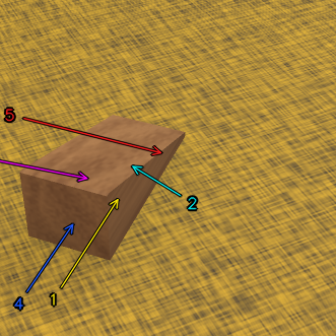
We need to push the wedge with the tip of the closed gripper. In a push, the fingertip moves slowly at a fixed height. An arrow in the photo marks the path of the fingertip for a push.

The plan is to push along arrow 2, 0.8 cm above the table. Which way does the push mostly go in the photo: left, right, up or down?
left

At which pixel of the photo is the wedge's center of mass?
(99, 179)

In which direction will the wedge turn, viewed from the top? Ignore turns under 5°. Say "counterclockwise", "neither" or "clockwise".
counterclockwise
